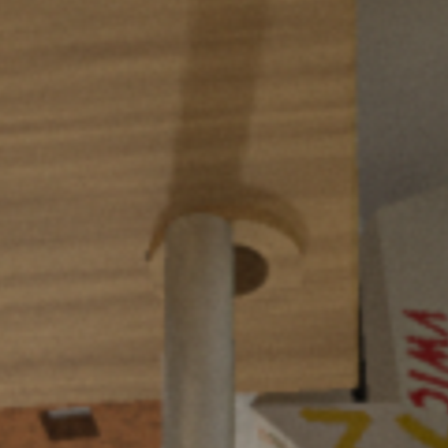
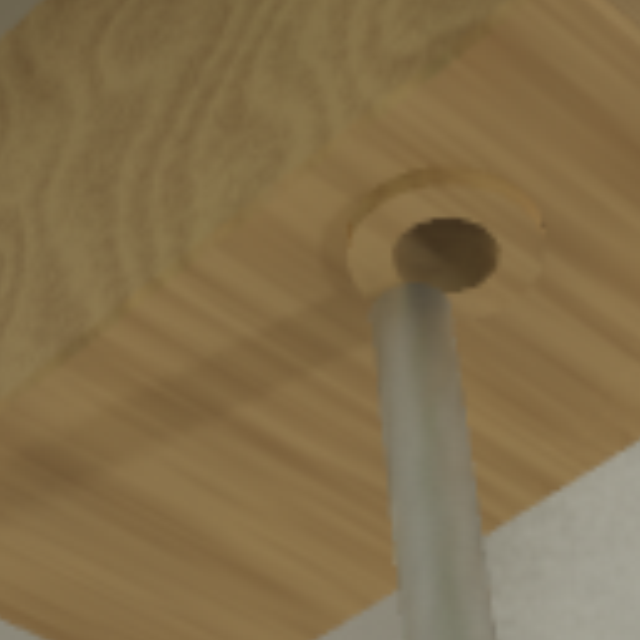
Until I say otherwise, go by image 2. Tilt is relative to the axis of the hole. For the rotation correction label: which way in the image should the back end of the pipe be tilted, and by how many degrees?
Left, 3.0°
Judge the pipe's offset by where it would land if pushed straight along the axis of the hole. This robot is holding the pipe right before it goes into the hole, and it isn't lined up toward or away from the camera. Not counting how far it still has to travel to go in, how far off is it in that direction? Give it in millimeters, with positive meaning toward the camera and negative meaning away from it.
-5.3 mm
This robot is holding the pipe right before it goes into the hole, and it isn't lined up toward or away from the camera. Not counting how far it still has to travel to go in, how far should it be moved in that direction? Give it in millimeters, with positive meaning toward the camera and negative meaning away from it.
+5.3 mm
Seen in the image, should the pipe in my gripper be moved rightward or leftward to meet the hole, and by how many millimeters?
Rightward, 2.8 mm
